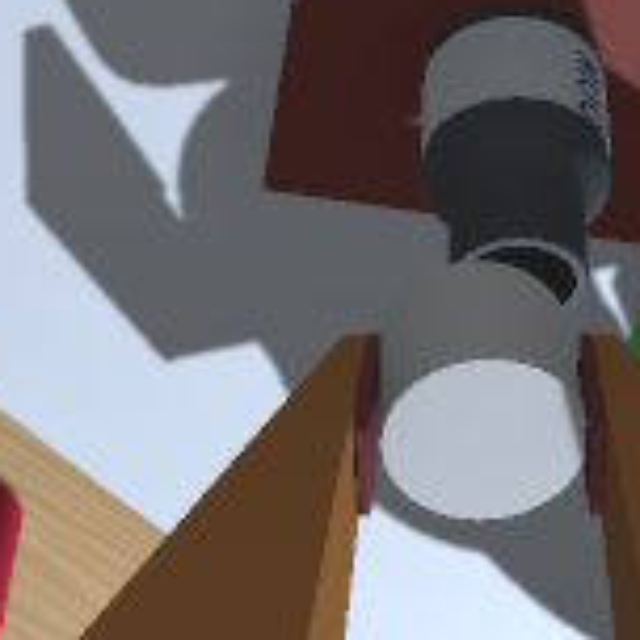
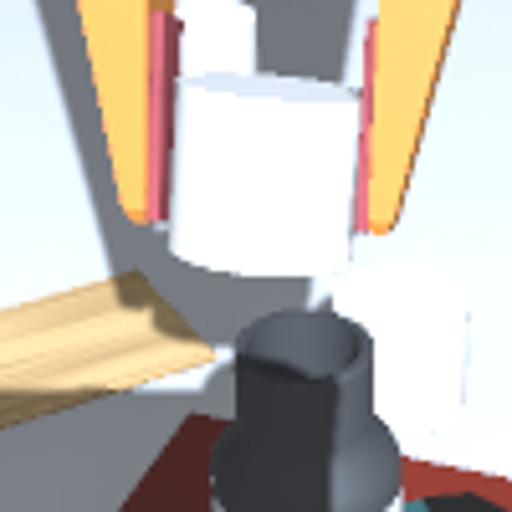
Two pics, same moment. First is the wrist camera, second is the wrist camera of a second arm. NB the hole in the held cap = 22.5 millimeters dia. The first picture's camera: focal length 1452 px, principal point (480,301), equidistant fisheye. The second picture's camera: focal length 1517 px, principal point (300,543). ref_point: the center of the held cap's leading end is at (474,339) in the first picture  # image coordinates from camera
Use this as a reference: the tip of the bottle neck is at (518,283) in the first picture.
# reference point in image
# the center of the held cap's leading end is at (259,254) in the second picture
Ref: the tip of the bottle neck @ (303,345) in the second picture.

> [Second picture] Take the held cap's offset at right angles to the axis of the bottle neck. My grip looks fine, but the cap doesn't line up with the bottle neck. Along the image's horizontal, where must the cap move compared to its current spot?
To the right of it.
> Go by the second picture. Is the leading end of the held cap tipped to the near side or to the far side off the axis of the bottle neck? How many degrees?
near side, 17°
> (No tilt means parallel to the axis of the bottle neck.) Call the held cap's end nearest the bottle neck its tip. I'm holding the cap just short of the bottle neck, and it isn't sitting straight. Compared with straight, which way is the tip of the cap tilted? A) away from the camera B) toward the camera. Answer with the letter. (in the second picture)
B
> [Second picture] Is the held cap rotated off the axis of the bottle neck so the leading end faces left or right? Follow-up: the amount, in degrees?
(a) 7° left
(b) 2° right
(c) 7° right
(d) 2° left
a
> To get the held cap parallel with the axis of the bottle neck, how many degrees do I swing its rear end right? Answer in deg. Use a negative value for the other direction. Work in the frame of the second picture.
-7
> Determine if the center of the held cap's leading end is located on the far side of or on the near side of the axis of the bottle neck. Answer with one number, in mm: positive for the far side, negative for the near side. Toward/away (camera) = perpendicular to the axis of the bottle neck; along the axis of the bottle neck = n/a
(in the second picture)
+4.4
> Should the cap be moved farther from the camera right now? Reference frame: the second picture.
No
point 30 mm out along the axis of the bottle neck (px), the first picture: (522,447)
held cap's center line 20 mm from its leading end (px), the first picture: (483,424)
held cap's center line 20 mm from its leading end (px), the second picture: (270,116)
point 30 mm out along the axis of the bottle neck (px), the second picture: (299,162)
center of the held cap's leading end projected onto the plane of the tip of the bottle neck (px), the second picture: (263,330)
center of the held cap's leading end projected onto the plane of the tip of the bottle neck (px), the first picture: (474,269)
